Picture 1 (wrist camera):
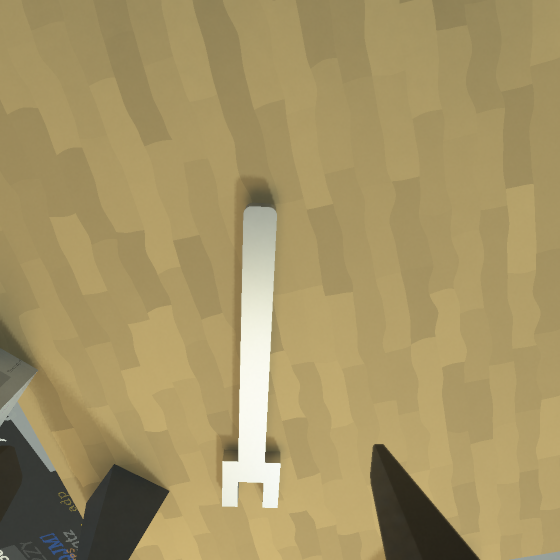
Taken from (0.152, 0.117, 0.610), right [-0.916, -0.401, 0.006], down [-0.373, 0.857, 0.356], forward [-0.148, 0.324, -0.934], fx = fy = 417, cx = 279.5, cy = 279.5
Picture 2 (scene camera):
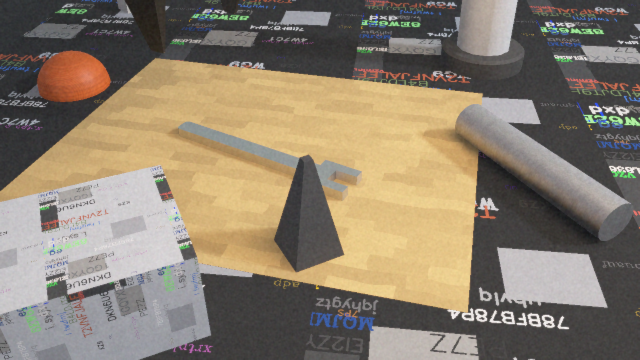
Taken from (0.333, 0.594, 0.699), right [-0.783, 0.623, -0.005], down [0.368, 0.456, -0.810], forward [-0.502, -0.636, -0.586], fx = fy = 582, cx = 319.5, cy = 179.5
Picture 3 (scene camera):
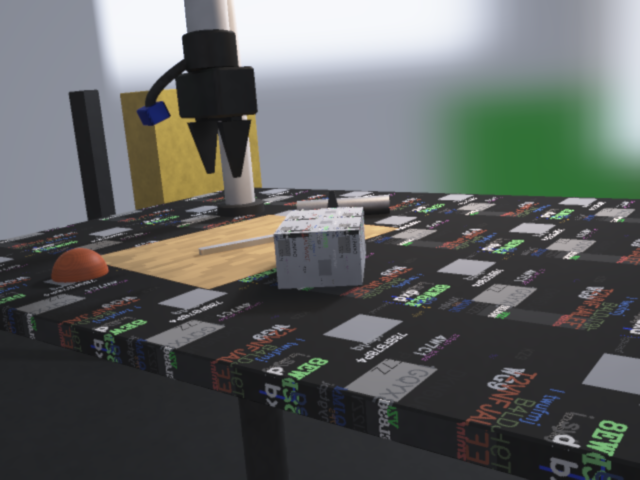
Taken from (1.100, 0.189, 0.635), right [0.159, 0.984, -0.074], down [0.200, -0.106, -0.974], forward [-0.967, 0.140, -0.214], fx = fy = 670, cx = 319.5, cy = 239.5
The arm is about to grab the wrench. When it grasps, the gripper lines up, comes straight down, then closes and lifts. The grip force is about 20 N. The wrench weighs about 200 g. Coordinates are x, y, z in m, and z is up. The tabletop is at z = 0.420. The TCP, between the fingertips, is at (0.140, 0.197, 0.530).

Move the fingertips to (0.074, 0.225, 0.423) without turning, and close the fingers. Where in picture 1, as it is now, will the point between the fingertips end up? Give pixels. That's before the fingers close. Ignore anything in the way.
(330, 383)

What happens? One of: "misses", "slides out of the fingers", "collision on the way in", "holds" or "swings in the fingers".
collision on the way in

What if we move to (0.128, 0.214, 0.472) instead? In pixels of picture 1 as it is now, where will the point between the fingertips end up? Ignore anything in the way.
(235, 389)

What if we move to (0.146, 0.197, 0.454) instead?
(215, 317)

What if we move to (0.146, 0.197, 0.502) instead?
(192, 386)

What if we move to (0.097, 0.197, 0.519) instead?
(343, 476)

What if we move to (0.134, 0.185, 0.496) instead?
(245, 357)

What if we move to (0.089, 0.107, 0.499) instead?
(511, 187)

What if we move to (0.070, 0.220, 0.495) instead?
(372, 491)

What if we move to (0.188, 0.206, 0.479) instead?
(83, 326)
